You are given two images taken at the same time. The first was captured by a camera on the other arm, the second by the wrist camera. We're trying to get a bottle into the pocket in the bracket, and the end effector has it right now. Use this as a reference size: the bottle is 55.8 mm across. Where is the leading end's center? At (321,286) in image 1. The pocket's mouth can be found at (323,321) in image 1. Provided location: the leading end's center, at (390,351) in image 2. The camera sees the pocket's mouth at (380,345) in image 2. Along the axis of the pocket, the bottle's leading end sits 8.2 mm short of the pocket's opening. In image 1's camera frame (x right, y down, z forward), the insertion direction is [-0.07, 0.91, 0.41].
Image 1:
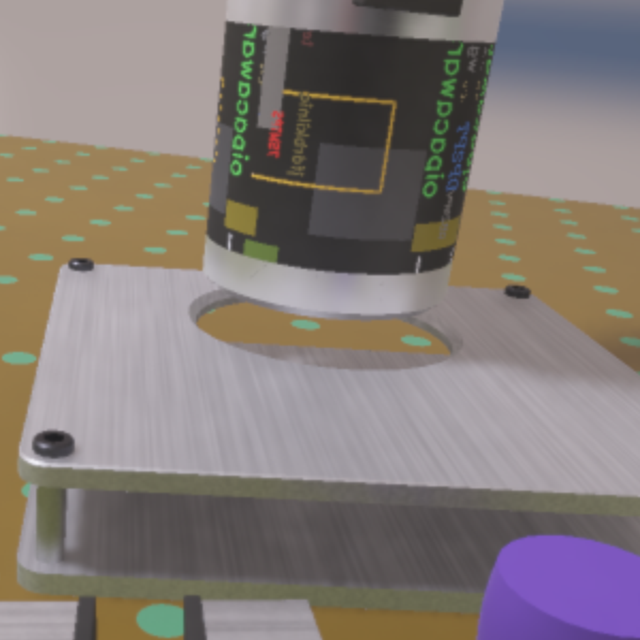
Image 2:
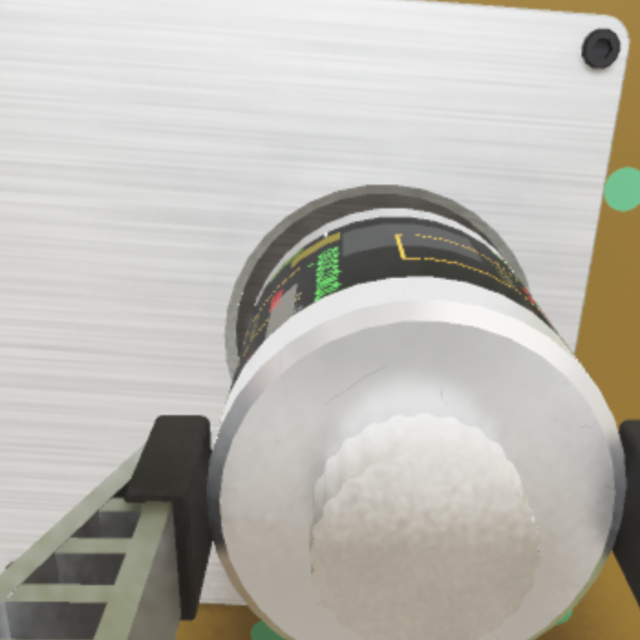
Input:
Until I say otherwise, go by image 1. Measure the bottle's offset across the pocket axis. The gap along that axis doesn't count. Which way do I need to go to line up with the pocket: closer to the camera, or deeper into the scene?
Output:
Closer to the camera.

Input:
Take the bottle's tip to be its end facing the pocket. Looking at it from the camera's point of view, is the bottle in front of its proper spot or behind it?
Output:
behind

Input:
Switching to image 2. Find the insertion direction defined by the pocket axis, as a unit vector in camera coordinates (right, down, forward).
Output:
[-0.01, -0.42, 0.91]

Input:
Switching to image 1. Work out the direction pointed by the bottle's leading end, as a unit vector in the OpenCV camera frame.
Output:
[-0.07, 0.91, 0.41]

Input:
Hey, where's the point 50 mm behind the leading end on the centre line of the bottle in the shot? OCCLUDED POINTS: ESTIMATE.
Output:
(354,57)

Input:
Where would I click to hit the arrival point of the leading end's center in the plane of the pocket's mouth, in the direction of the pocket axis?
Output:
(316,319)

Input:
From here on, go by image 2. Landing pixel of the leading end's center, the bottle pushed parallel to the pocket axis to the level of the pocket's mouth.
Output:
(388,339)

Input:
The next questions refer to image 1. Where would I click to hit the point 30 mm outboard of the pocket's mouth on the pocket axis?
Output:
(342,192)

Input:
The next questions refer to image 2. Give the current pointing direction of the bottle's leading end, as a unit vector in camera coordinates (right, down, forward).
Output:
[-0.01, -0.42, 0.91]

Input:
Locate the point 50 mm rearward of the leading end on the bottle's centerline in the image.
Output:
(407,453)

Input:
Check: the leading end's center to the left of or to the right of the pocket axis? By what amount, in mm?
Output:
right, 1.7 mm

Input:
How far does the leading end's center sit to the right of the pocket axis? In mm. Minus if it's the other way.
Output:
1.7
